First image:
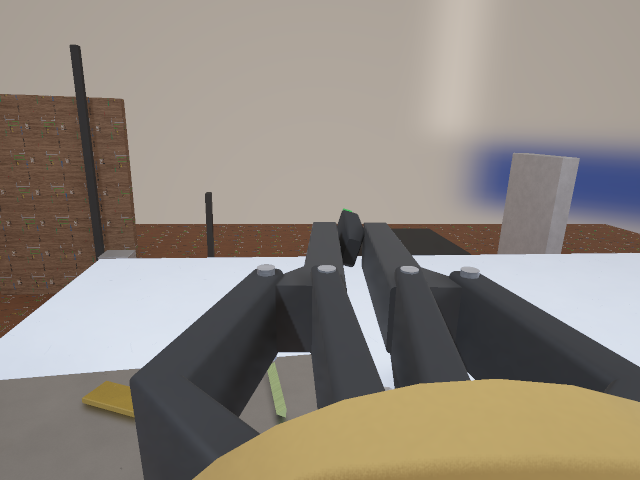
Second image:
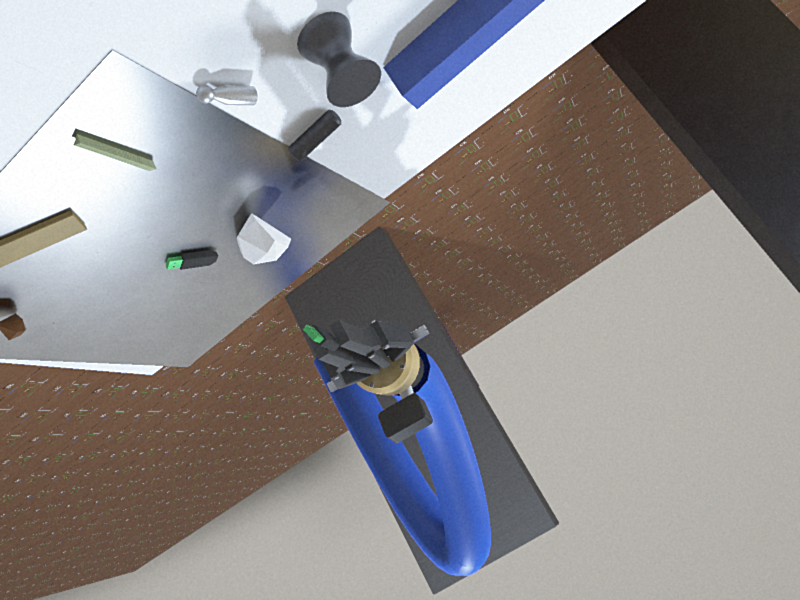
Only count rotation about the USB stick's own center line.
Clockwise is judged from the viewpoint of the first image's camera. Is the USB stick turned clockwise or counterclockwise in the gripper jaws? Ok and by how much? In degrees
clockwise, 16 degrees
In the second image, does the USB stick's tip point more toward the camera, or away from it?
toward
